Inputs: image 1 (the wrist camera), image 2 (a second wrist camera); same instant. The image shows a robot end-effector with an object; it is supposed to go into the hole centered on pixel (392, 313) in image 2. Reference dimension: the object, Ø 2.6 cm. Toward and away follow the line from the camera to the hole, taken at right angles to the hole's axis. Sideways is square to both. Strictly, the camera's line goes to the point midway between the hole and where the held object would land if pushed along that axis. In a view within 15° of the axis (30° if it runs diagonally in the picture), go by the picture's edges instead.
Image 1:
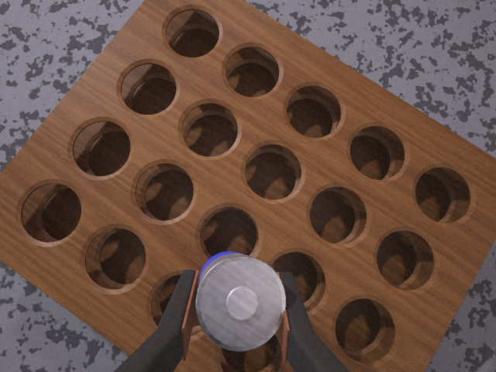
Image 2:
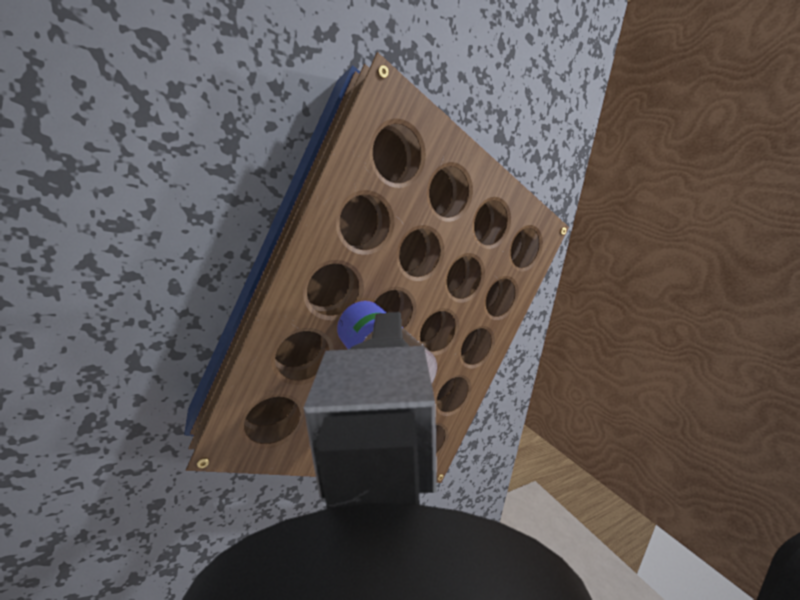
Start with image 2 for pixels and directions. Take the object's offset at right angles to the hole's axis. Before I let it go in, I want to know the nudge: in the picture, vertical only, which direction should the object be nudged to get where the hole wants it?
Up

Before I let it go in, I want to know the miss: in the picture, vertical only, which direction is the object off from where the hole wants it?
Down

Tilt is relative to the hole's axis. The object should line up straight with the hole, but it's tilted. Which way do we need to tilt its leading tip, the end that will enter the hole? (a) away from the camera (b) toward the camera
a

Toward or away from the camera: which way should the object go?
Away from the camera
